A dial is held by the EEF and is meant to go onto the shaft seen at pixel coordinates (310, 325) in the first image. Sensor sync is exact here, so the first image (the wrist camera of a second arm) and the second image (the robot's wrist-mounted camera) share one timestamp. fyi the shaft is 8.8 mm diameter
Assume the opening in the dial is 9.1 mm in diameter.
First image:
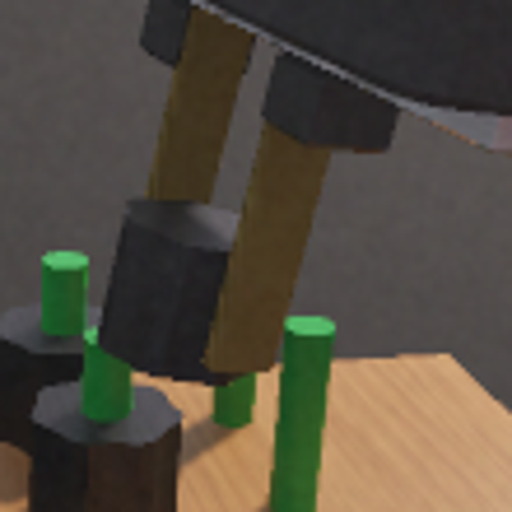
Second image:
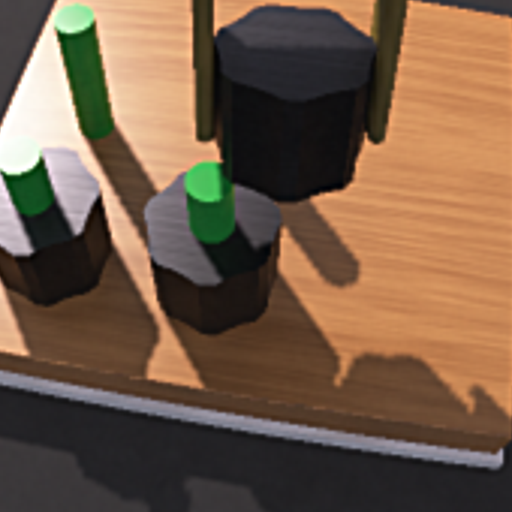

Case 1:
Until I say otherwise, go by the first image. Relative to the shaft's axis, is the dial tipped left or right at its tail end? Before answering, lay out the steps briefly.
Lower end at (172,352)
20 mm back along its center line: (200,238)
If it were straight, that would be at (179,238)
The difference has a component of 20.4 px right
At about 6.29 px/mm, that's 20.4 / 6.29 = 3.2 mm
Its tail end leans asin(3.2 / 20) = 9° that way, so its lower end points left
Answer: Right

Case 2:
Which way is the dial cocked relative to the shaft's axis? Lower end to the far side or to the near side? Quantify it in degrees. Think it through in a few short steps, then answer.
Lower end at (172,352)
20 mm back along its center line: (200,238)
If it were straight, that would be at (179,238)
The difference has a component of 3.3 px to the far side
At about 2.19 px/mm, that's 3.3 / 2.19 = 1.5 mm
Its tail end leans asin(1.5 / 20) = 4° that way, so its lower end points to the near side
Answer: Near side, 4°

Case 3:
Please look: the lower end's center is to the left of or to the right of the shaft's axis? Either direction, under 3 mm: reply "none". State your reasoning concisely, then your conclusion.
Lower end at (172,352), shaft at (310,325)
Gap along the axis ≈ 2.4 mm
Pushed straight on, it lands at (171,365)
Its miss has a component of 134.6 px left
Scale that way ≈ 5.94 px/mm
Offset = 134.6 / 5.94 = 22.7 mm
Answer: Left

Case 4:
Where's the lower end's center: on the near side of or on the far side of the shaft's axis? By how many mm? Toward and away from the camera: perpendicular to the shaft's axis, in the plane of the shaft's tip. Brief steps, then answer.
The first image: lower end at (172,352), shaft at (310,325)
The second image: lower end at (288,150), shaft at (244,36)
Let g be the gap along the axis, d the offset away from the first image's camera, and s the offset to the right in the first image
s ≈ -22.7 mm
In the first image it looks -6.7 mm out along the axis: 0.92 g + 0.39 d + 0.02 s = -6.7
In the second image it looks 7.7 mm across the axis (right is positive): -0.87 d + 0.5 s = 7.7
Solving: g = 2.5 mm, d = -21.9 mm
Answer: Near side, 21.9 mm

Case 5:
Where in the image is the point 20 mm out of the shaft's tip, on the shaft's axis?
(320,218)

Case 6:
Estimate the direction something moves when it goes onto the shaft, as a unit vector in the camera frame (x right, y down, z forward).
[-0.03, 0.93, 0.37]

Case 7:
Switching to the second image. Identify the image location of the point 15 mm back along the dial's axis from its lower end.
(293,83)

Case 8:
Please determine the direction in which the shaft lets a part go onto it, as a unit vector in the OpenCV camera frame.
[0.02, 0.50, 0.87]

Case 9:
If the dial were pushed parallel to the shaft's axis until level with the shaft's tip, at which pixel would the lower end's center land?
(287,158)

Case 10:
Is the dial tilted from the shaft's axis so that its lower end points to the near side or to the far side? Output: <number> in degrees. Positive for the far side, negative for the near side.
-10
